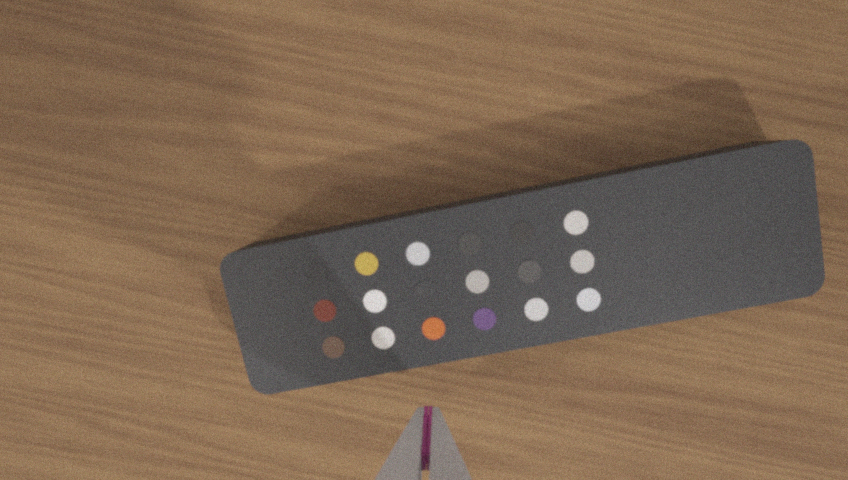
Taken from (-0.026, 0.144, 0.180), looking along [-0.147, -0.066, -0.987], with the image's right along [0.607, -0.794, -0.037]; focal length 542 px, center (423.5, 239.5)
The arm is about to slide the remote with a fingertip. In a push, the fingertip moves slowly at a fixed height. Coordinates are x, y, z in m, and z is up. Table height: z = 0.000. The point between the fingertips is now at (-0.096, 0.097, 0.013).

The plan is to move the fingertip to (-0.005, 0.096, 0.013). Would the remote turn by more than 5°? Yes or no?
Yes

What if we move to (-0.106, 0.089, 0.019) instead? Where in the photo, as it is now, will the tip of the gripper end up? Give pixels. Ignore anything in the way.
(429, 458)

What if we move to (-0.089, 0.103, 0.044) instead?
(422, 434)
